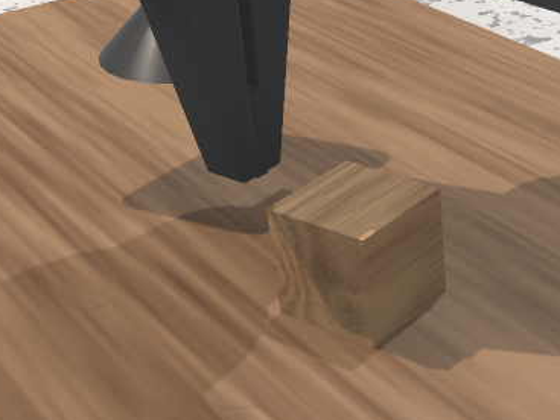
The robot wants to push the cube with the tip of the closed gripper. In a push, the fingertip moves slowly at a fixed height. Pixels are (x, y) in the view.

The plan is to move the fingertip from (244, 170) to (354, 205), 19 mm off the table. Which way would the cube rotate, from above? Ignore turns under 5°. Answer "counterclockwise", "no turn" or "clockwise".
clockwise
